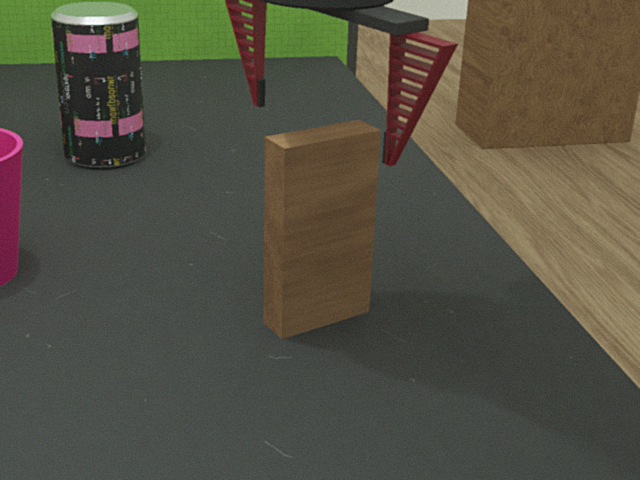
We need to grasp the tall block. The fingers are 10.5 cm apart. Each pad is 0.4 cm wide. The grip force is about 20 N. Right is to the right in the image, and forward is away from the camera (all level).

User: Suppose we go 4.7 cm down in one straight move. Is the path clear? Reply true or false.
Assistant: true
